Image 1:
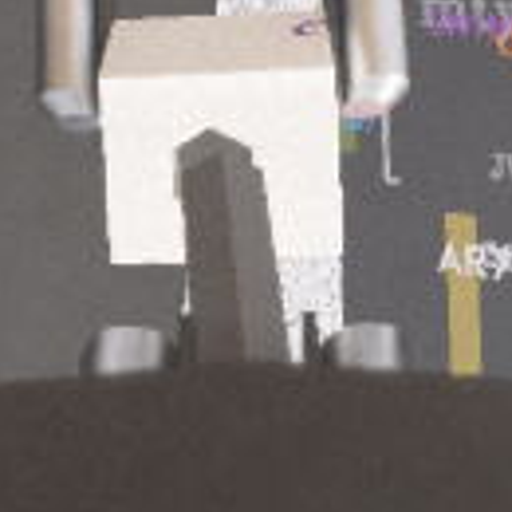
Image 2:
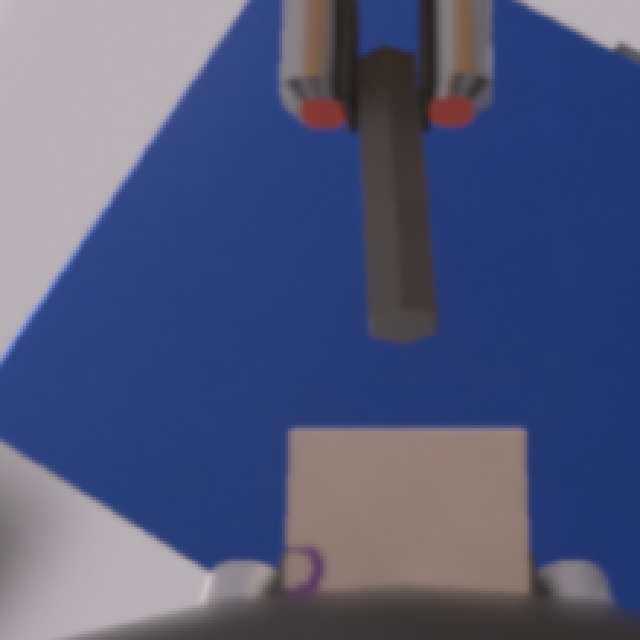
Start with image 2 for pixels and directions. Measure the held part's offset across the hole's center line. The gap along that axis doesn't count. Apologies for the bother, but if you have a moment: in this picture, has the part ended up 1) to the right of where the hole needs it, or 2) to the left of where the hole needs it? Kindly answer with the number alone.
2

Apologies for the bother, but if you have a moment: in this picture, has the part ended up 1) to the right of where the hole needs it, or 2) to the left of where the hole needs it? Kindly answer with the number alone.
2

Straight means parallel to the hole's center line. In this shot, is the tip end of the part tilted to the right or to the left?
It's tilted to the right.

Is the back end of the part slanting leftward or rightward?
It slants leftward.

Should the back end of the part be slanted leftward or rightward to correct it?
It should be slanted rightward.

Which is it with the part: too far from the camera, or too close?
Too close to the camera, 2.9 mm.

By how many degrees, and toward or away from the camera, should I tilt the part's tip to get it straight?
13 degrees, away from the camera.

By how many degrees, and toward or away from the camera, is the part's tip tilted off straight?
13 degrees, toward the camera.

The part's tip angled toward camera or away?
toward
